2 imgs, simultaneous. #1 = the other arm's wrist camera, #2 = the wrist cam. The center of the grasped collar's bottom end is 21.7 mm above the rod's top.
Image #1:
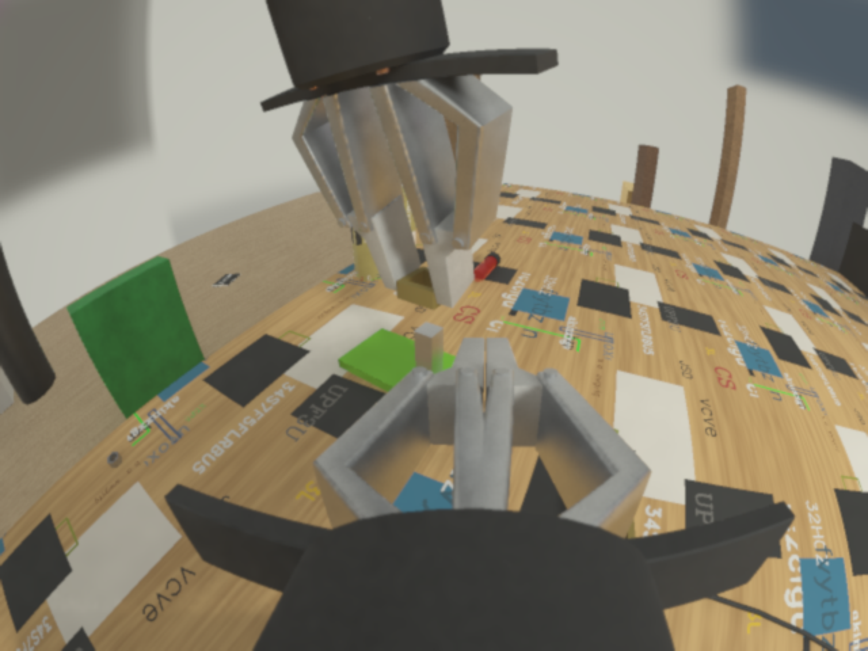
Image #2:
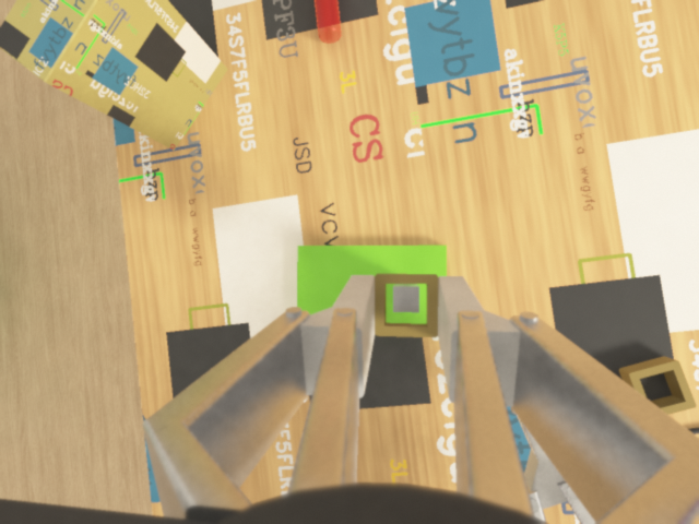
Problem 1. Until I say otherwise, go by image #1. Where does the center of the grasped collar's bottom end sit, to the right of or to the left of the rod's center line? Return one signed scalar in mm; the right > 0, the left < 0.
0
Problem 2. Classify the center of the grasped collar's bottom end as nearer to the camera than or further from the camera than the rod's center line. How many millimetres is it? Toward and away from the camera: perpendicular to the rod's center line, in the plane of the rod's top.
0 mm
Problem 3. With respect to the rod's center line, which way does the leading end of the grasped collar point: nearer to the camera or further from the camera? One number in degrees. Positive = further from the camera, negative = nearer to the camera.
0.1
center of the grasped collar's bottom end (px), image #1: (428, 295)
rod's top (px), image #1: (428, 329)
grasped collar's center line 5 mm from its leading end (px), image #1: (427, 286)
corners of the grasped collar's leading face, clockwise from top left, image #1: (396, 298), (422, 281), (459, 292), (434, 310)
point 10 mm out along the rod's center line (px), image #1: (428, 314)
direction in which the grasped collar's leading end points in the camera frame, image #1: [0.01, 0.84, 0.54]
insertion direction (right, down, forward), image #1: [0.01, 0.85, 0.53]
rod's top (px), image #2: (406, 299)
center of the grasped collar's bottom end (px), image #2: (406, 303)
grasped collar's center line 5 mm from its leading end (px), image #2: (406, 304)
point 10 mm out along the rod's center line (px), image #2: (406, 301)
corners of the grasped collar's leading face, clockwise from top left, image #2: (376, 273), (436, 273), (436, 333), (376, 331)
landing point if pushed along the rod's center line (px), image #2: (406, 299)
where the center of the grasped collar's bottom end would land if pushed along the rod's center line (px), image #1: (428, 329)
